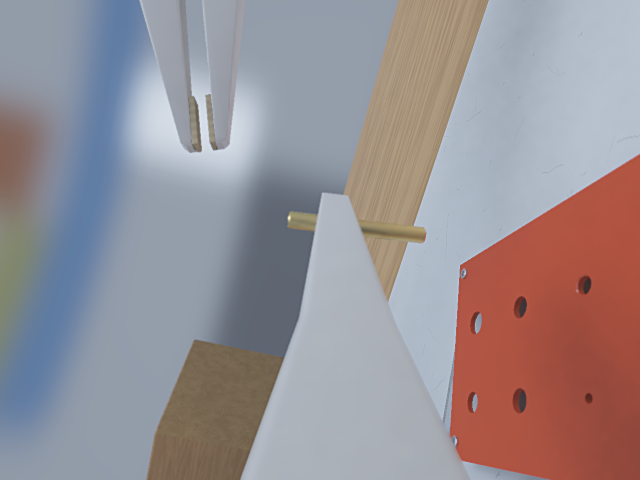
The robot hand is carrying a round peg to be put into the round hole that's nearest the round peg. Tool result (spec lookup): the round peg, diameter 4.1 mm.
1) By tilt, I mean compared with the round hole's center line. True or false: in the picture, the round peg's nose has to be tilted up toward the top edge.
False
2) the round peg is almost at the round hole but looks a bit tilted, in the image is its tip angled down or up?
its tip is angled up.
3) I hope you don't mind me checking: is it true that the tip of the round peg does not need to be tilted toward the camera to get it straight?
Yes
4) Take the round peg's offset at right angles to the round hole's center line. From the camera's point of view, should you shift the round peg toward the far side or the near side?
The near side
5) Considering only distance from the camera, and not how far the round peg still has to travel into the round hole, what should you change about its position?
Move it closer to the camera
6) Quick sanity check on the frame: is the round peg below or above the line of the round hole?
Above
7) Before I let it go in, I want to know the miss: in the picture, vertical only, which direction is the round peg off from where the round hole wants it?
Up
